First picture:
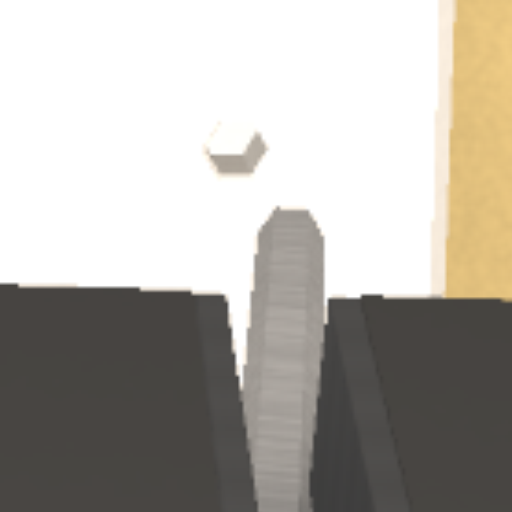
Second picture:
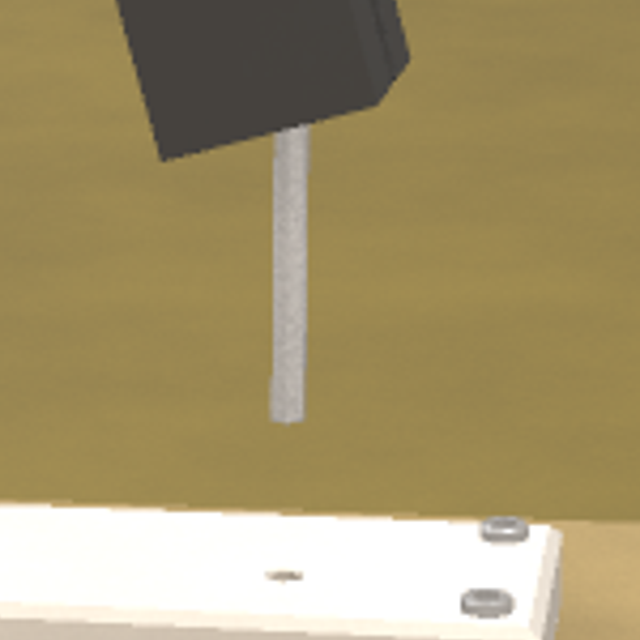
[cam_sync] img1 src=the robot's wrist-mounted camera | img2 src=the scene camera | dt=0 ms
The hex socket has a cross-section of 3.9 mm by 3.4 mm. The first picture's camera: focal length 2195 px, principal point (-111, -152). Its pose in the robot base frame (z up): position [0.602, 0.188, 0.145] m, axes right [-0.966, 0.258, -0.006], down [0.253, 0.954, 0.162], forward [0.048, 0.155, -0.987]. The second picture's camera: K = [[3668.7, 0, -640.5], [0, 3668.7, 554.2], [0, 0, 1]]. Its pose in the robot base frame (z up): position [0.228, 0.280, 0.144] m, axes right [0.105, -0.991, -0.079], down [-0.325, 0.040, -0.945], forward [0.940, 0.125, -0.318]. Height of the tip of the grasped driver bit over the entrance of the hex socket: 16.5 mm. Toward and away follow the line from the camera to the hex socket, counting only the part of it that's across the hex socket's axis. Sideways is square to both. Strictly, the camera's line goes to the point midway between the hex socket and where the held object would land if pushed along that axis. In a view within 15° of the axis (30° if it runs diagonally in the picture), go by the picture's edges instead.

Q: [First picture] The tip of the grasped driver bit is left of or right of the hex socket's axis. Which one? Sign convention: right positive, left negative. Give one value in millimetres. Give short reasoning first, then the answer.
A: Tip at (291, 234), hex socket at (237, 149)
Gap along the axis ≈ 16.5 mm
Pushed straight in, it lands at (244, 144)
Its miss has a component of 8.7 px right
Scale that way ≈ 16.32 px/mm
Offset = 8.7 / 16.32 = 0.5 mm
Final answer: 0.5

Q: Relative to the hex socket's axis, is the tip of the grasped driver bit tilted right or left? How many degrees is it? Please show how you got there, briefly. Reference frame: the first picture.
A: Tip at (291, 234)
30 mm back along its center line: (276, 487)
If it were straight, that would be at (419, 482)
The difference has a component of 130.1 px left
At about 24.61 px/mm, that's 130.1 / 24.61 = 5.3 mm
Its tail end leans asin(5.3 / 30) = 10° that way, so its tip points right
Final answer: right, 10°
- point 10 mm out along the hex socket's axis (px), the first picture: (263, 202)
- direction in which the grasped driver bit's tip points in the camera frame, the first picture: [0.20, -0.18, 0.96]
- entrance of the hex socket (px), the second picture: (285, 574)
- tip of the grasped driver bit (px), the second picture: (288, 422)
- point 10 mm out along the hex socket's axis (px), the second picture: (285, 481)
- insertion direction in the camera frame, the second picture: [0.08, 0.94, 0.32]
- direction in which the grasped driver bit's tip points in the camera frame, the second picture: [0.03, 0.99, 0.14]
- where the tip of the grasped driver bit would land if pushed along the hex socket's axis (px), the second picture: (288, 575)
